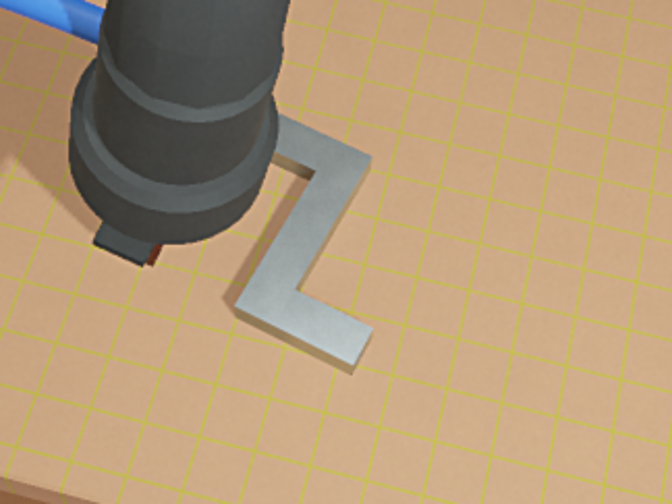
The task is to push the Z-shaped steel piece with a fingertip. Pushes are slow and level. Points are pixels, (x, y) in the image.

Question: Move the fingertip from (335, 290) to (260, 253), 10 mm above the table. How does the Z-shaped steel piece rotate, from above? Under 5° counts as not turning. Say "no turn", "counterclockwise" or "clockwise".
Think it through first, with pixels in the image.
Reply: In the image, it goes mostly left.
The center of mass is at (305, 235).
The push's line passes below the center of mass.
Pushing left, below the center of mass, turns it clockwise.
Answer: clockwise
